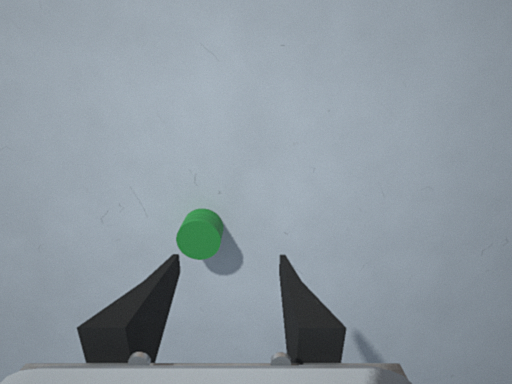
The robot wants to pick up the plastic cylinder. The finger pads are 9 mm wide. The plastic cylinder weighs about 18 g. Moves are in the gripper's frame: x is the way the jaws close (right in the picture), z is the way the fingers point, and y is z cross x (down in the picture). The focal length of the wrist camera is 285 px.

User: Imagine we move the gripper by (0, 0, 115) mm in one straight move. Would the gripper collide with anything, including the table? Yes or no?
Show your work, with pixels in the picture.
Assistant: Path of the gripper's tip: (229, 262) to (240, 181)
Height above the table: 103 mm to -12 mm
After 103 mm, a finger hits the table at (270, 191).
Answer: Yes
